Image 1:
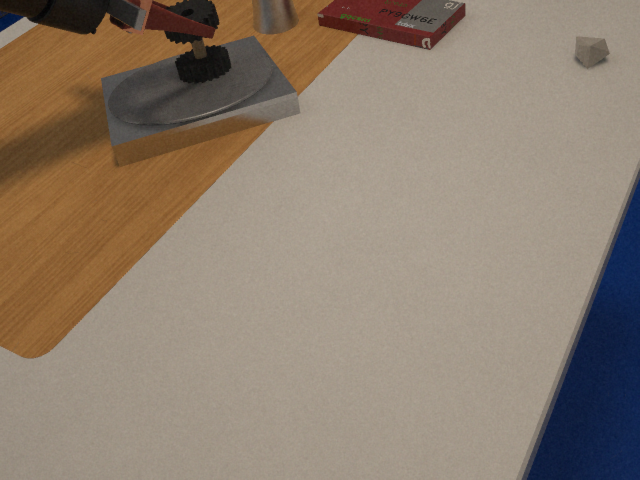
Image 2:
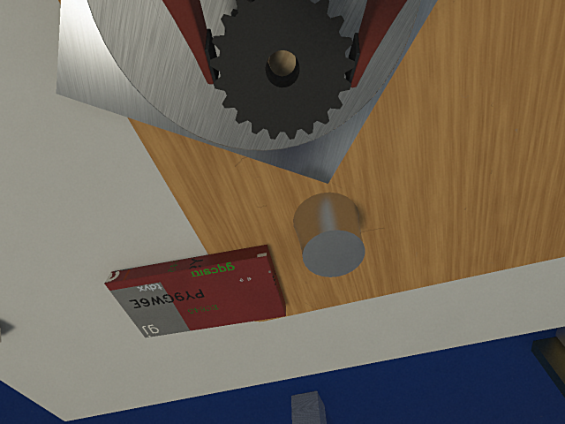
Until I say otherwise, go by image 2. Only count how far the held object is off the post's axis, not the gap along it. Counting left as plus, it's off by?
1.4 mm

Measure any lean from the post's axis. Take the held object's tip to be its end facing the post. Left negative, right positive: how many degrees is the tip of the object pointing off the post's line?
8°

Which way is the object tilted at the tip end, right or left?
Right

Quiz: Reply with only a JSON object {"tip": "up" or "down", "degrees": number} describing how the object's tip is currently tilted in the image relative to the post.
{"tip": "down", "degrees": 8}

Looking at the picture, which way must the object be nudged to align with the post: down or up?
Down

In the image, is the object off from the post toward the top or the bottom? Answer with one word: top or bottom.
top
